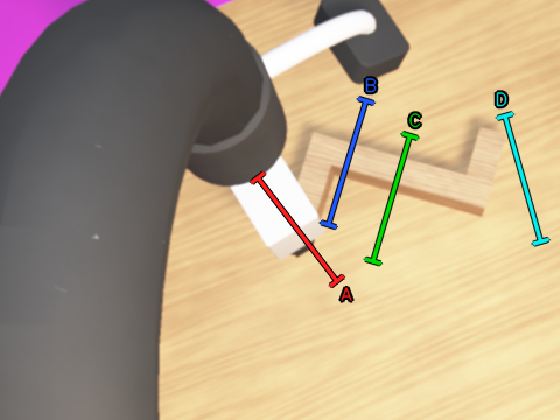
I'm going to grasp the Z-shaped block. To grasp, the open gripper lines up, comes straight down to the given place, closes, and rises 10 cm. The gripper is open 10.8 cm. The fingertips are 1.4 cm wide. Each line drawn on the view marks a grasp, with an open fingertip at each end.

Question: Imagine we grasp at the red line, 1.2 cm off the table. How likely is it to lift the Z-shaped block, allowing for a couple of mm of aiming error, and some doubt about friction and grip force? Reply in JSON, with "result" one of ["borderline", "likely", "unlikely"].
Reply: {"result": "unlikely"}
